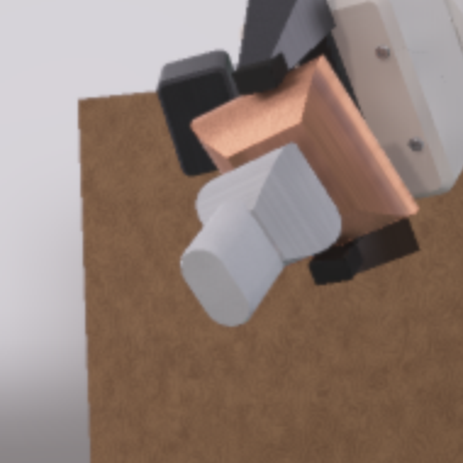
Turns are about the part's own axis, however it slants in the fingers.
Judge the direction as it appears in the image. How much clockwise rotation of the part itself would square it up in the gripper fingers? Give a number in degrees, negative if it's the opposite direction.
12.0
